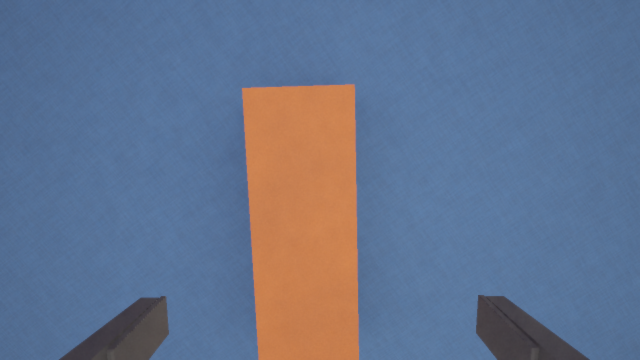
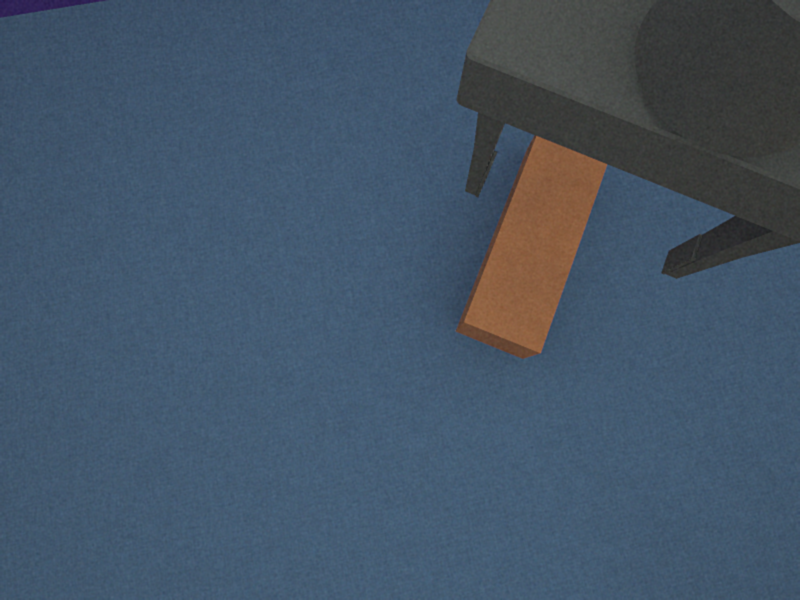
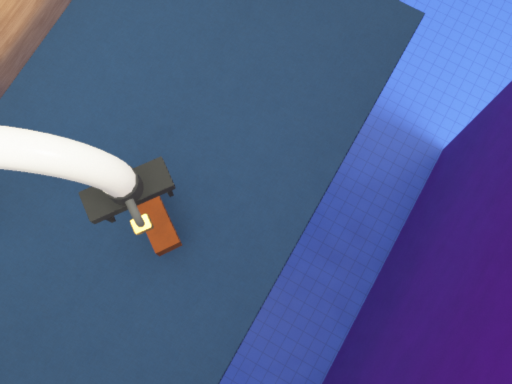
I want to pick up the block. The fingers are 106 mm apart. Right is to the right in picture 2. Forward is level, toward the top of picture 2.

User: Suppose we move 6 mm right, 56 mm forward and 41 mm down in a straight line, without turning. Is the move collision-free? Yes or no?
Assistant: Yes
